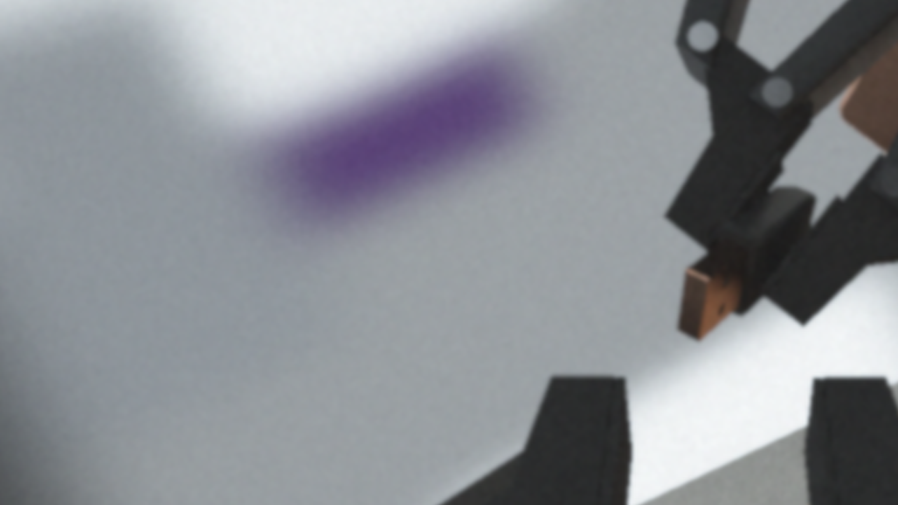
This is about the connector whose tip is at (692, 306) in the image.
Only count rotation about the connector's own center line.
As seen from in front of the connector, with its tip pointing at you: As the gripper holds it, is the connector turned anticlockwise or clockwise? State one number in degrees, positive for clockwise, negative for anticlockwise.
-19
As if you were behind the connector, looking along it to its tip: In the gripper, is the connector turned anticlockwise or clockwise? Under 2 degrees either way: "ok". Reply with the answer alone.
Clockwise
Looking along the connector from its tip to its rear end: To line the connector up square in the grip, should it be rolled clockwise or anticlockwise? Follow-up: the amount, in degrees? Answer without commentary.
Clockwise, 19 degrees
